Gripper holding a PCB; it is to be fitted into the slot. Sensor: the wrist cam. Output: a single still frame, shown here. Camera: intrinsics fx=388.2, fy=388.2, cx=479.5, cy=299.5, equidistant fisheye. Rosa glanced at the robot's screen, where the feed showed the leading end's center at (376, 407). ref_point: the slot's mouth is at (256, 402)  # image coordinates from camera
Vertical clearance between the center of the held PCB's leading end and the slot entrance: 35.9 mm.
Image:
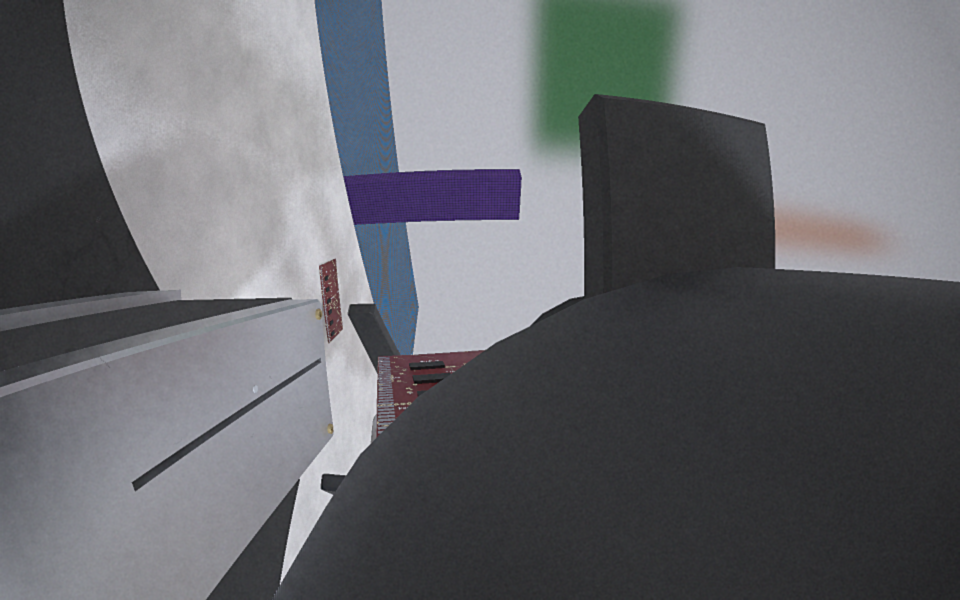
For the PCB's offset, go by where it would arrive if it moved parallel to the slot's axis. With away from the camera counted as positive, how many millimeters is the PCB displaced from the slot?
-5.1 mm
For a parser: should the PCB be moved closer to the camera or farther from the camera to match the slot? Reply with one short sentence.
It should be moved farther from the camera.
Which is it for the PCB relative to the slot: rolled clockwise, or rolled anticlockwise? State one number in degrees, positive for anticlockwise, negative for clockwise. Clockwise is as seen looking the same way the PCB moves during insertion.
0
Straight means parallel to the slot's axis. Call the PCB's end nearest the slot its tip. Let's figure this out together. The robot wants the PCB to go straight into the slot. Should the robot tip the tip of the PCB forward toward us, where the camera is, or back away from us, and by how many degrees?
Back away from us, 13 degrees.
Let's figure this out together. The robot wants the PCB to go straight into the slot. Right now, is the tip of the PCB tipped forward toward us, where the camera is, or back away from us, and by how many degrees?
Forward toward us, 13 degrees.
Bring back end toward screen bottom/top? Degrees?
Toward screen bottom, 5°
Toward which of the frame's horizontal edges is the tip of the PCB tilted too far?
Toward the bottom edge
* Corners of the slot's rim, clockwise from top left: (138, 477), (318, 358), (319, 363), (142, 486)
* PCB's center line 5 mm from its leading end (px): (398, 406)
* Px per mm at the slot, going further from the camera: 1.9
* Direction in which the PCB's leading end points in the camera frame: [-0.97, 0.04, -0.24]
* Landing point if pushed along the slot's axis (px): (247, 399)
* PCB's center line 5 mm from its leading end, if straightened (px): (397, 407)
